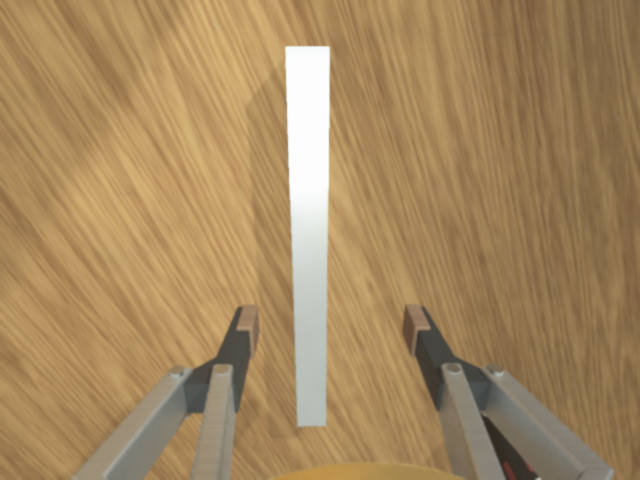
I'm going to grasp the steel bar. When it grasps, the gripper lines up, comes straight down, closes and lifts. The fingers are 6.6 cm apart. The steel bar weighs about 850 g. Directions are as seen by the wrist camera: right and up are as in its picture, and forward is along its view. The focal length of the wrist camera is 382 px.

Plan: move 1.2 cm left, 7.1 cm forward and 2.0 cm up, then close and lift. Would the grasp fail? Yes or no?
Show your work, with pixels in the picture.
Open fingertips: (258, 264) and (360, 265)
Their height above the table: 0.6 cm
Way in: clear.
The fingers overlap it by 1.6 cm from their tips.
Width at the pads: 2.0 cm
Once gripped, the pads press on it head-on.
Weight: about 850 g
Center of mass: (310, 267), 0.1 cm horizontally from the middle of where it's gripped
The pads can hold that.
Answer: No

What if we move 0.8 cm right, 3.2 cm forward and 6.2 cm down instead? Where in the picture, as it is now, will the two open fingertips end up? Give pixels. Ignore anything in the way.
(283, 420) and (404, 419)

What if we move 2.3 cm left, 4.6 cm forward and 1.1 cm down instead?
(232, 321) and (346, 320)
